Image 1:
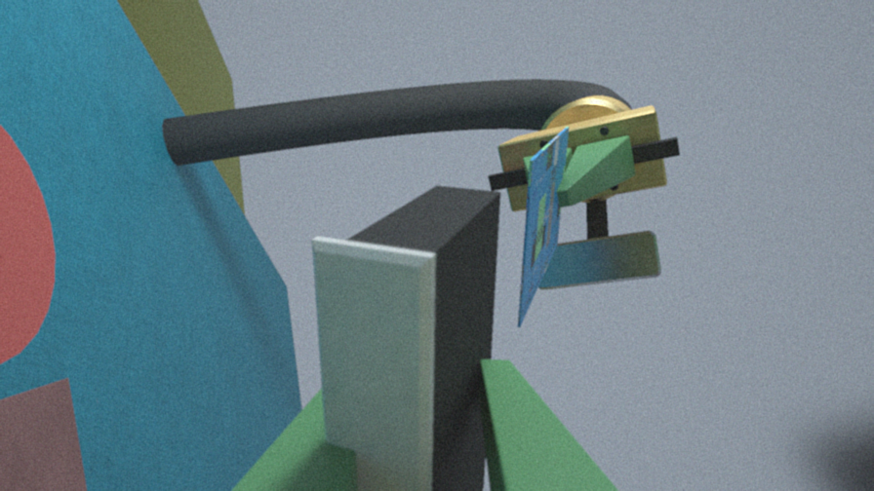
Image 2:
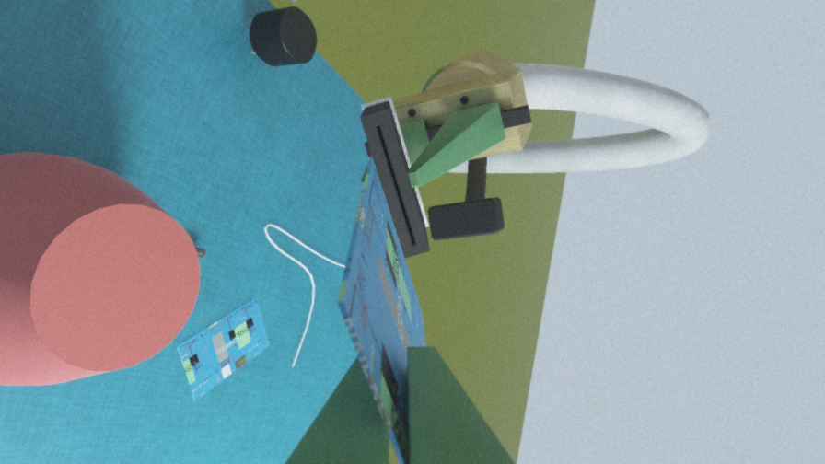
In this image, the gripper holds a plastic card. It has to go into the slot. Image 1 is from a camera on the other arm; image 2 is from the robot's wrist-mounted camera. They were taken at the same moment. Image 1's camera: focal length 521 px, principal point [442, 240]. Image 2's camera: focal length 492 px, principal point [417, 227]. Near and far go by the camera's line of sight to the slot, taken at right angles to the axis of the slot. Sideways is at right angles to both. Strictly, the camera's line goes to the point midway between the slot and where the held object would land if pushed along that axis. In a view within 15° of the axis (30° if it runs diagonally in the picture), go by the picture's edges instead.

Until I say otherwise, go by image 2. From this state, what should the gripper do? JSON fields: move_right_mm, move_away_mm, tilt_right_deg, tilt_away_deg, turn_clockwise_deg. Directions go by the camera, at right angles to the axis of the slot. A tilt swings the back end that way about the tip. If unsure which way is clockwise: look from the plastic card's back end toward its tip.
{"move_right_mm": 0.0, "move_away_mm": -0.1, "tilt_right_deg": 0, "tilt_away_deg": 0, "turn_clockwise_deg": 0}

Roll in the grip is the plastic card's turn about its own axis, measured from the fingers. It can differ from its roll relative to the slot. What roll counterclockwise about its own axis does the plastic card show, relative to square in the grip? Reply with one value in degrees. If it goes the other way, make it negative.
16.3

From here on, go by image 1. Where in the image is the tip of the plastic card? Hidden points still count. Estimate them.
[524, 248]

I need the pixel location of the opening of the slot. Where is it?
[462, 349]

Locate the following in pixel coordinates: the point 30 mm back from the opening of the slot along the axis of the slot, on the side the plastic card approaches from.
[499, 290]

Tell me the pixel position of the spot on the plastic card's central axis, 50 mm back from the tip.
[549, 207]

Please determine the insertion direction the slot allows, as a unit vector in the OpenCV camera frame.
[-0.34, 0.30, -0.89]

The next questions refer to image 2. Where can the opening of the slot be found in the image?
[396, 187]

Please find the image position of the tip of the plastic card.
[397, 241]

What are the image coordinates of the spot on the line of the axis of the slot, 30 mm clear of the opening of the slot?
[397, 209]

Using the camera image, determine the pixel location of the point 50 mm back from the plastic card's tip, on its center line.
[398, 327]

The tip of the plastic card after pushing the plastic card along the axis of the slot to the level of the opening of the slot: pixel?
[396, 188]

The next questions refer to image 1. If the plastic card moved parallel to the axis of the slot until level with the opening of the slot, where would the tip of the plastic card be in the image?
[462, 348]
